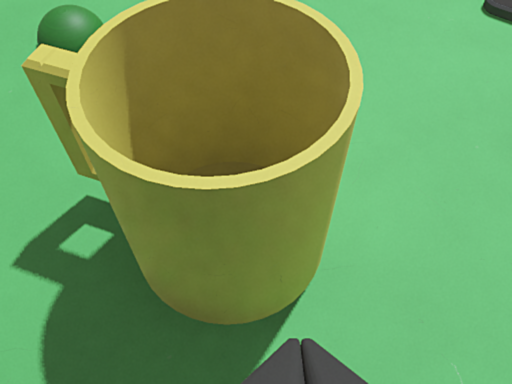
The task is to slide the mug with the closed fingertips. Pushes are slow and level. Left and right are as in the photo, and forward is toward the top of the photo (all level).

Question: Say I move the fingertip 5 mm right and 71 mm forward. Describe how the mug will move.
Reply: It slides, and turns counterclockwise by about 30° (seen from above).

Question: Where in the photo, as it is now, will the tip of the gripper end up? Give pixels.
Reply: (303, 143)

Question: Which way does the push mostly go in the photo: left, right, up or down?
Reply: up

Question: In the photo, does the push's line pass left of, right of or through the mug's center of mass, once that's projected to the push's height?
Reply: Right of it

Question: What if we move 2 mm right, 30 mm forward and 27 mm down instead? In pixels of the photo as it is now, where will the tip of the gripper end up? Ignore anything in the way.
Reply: (293, 288)
